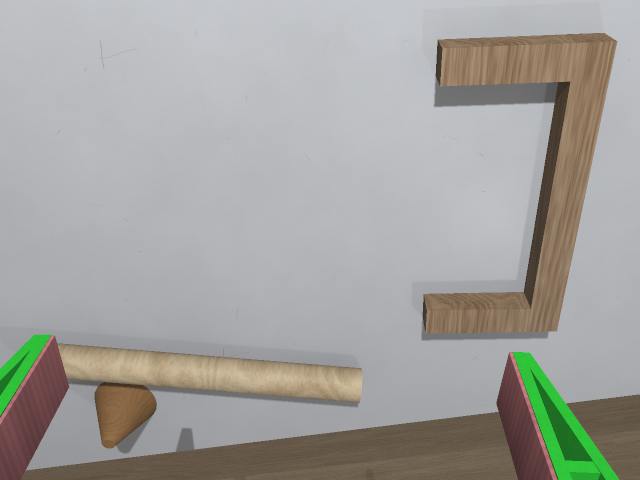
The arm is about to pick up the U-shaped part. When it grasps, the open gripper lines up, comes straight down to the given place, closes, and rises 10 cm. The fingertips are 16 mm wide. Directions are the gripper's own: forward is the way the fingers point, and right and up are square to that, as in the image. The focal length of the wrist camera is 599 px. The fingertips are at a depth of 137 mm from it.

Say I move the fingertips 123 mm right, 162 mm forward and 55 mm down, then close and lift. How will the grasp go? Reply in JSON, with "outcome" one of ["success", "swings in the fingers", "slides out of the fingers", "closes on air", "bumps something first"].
{"outcome": "success"}
